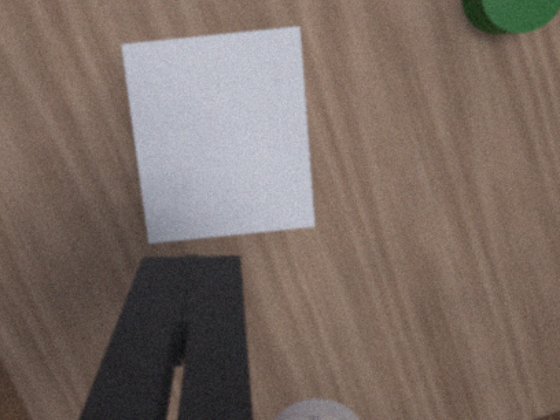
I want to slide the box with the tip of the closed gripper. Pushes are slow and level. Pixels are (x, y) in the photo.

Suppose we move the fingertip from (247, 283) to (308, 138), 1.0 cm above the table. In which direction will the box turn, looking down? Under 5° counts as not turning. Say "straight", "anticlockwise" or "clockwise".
anticlockwise
